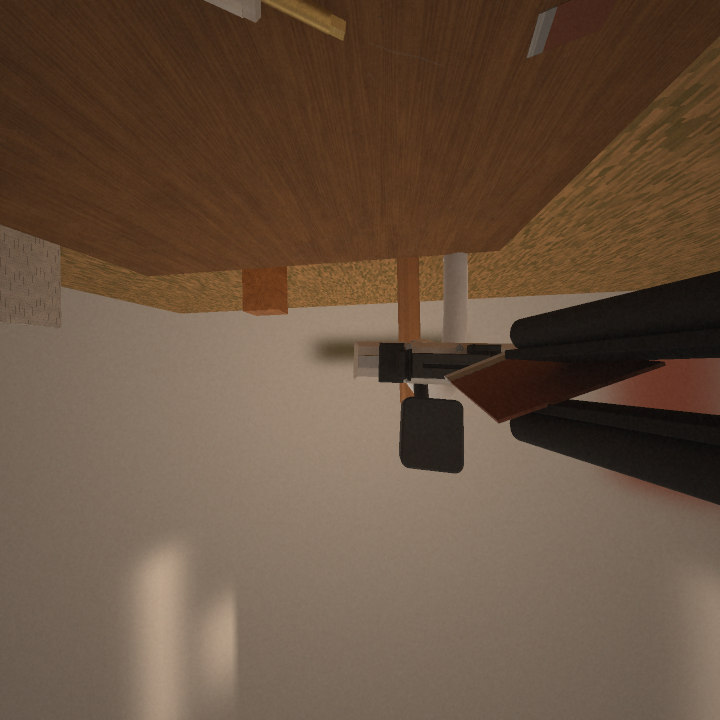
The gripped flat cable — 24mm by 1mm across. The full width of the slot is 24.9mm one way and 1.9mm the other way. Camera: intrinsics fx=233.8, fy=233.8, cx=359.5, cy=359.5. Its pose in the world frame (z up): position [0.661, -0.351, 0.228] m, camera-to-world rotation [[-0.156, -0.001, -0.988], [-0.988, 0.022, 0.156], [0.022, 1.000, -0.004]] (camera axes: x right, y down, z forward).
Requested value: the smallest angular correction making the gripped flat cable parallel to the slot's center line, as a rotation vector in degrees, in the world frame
[0, 5, 0]
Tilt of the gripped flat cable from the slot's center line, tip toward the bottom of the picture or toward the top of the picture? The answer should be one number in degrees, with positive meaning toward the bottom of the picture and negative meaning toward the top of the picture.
-5
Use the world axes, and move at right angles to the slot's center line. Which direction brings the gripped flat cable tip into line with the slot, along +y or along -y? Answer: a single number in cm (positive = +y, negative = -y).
0.27
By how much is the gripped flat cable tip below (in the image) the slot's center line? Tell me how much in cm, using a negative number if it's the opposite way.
-0.21
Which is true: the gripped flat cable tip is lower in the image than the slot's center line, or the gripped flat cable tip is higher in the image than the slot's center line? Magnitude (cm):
higher, 0.21 cm
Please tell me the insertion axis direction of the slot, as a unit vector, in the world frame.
[-1.00, 0.00, -0.01]
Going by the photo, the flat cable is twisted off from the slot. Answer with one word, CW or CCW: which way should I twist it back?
CW
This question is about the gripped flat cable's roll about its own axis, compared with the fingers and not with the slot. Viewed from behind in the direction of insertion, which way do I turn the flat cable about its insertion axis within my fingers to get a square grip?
Clockwise
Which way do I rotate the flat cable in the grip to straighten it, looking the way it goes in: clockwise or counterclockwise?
clockwise
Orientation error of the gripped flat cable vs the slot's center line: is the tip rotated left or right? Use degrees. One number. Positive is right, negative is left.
0
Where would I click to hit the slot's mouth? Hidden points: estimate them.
[450, 366]
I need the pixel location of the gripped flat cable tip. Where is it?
[478, 363]
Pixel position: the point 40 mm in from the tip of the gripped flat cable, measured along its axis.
[557, 388]
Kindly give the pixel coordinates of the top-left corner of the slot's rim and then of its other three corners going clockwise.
[423, 363], [478, 365], [478, 369], [423, 367]
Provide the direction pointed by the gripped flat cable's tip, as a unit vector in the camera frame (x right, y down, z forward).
[0.16, -0.09, 0.98]
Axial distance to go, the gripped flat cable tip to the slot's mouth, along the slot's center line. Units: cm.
Hard to tell when looking along the axis: probably 2.50 to 3.80 cm. A side view would settle it.
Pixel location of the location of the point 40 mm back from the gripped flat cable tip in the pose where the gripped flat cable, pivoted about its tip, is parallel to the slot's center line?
[559, 369]
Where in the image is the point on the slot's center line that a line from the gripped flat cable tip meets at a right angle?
[470, 369]
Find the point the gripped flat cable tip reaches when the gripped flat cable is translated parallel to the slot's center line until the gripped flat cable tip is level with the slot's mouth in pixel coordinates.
[456, 362]
